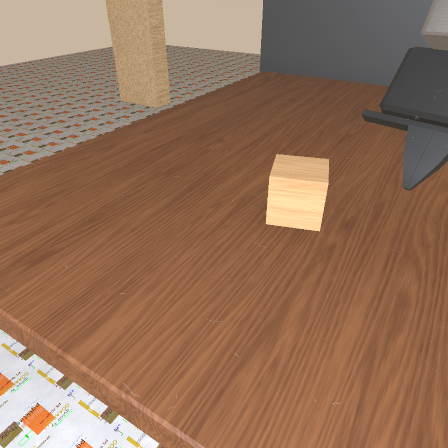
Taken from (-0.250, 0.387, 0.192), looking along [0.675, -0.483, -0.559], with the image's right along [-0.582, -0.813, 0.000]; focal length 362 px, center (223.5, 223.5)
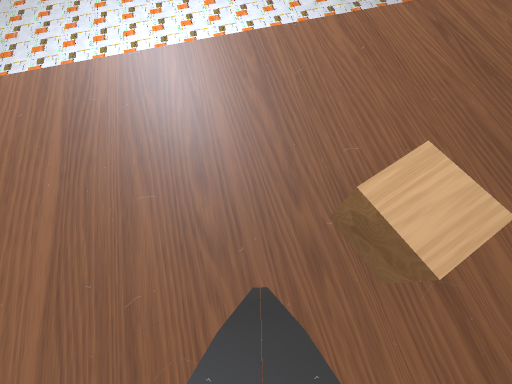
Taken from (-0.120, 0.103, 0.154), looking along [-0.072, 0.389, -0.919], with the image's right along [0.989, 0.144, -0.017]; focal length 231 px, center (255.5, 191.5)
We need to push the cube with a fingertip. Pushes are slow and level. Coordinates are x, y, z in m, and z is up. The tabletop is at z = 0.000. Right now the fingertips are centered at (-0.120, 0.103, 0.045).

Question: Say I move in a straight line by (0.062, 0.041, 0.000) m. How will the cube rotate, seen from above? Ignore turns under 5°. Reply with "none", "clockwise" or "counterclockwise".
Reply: none

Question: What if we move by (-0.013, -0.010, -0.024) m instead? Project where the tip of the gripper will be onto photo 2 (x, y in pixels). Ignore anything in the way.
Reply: (232, 307)

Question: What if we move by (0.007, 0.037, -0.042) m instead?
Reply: (278, 231)
